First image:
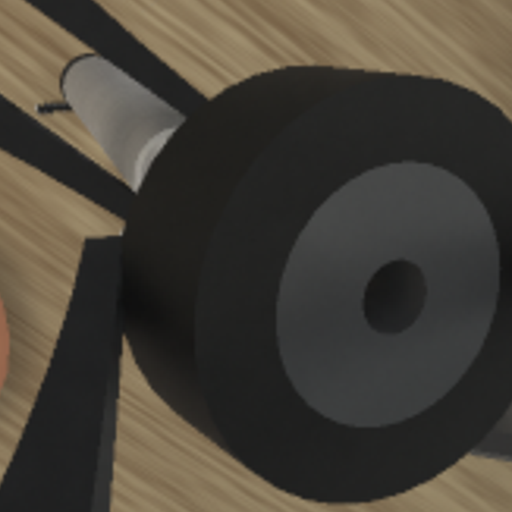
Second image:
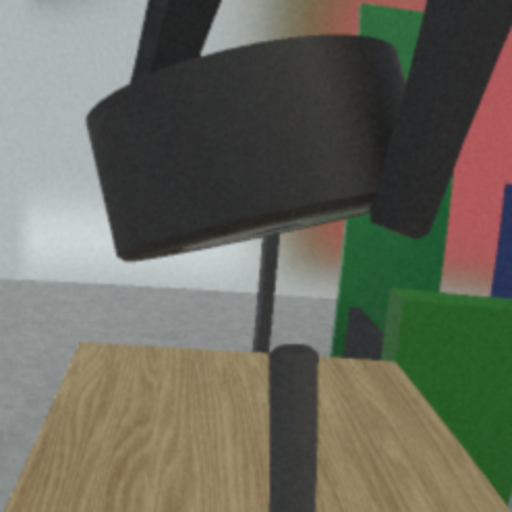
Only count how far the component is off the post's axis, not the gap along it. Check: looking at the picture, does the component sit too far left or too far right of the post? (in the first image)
Too far right
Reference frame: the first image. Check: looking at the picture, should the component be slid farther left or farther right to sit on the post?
Farther left
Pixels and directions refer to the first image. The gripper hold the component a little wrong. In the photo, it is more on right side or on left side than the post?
Right side
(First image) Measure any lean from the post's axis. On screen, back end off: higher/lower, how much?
Higher, 2°
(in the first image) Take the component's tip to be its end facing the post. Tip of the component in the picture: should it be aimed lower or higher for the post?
higher
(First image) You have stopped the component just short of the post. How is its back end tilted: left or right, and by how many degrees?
Right, 14°
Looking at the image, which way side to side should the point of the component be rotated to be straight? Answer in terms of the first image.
Right
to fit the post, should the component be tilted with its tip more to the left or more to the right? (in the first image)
right
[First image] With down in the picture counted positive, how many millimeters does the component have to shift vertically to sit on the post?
-1.1 mm
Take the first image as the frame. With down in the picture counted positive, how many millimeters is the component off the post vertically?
1.1 mm
